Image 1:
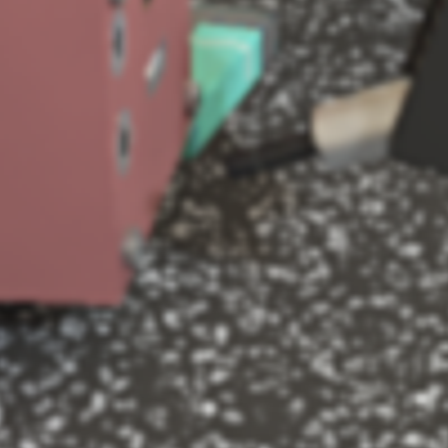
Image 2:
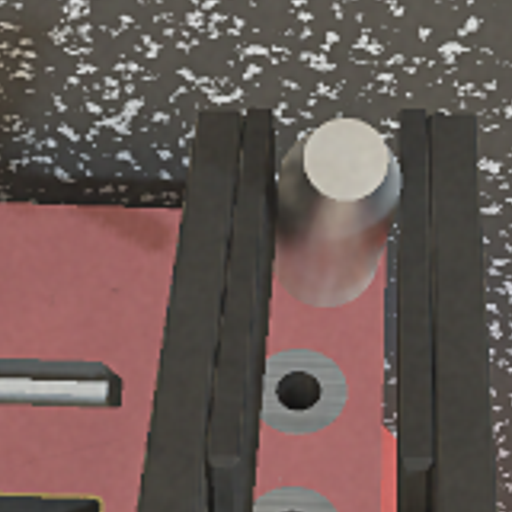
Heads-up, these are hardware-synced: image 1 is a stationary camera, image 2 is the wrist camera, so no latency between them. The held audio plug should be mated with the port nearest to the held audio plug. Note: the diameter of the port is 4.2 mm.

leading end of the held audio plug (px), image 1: (227,168)
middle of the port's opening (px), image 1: (123,142)
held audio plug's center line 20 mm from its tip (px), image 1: (370,125)
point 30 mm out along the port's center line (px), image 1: (354,151)
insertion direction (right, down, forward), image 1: [-1.00, -0.04, 0.09]
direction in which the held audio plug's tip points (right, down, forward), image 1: [-0.92, 0.29, 0.28]
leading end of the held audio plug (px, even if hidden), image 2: (317,287)
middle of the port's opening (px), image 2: (298,391)
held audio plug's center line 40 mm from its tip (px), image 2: (342,175)
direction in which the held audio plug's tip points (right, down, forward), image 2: [-0.06, 0.30, 0.95]
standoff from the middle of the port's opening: 13.7 mm
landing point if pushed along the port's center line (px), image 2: (315,368)
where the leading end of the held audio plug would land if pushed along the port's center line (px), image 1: (122,164)

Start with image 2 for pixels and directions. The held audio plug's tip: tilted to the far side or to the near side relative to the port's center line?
far side

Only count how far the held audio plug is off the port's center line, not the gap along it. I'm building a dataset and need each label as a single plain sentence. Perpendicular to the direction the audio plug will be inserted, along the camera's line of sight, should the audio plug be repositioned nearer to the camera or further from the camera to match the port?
It should be repositioned nearer to the camera.

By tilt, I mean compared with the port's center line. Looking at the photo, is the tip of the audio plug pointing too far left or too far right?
It's pointing too far left.

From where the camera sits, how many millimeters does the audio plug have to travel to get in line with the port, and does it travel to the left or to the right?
1.5 mm, to the left

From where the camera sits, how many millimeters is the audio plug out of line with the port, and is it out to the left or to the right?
1.5 mm, to the right
